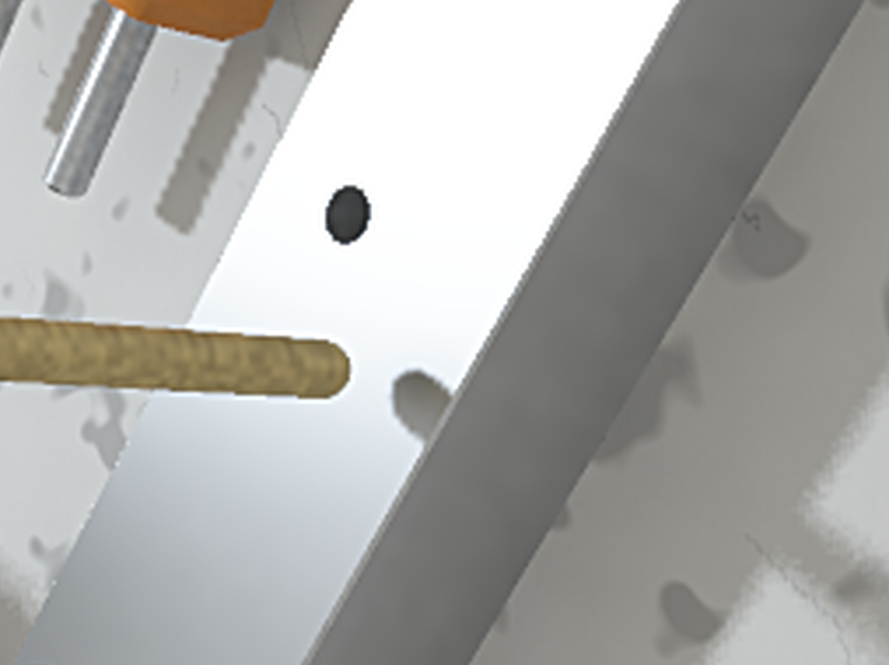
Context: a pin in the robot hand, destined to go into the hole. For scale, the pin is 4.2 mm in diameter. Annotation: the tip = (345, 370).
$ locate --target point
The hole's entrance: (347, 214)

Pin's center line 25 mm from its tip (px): (29, 350)
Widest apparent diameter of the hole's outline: 62 px
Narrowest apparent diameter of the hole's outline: 47 px
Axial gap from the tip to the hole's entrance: 3.5 mm
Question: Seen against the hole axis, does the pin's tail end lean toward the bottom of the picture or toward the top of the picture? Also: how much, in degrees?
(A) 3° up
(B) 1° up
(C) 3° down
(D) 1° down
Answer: C
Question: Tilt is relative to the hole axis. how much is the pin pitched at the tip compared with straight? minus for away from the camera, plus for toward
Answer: +13°
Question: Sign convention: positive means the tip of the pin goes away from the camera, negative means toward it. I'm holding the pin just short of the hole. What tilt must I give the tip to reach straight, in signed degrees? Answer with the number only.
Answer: 13
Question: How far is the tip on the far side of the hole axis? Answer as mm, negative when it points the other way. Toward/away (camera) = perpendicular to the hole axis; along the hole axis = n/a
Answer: -4.8
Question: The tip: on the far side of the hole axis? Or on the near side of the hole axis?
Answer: Near side
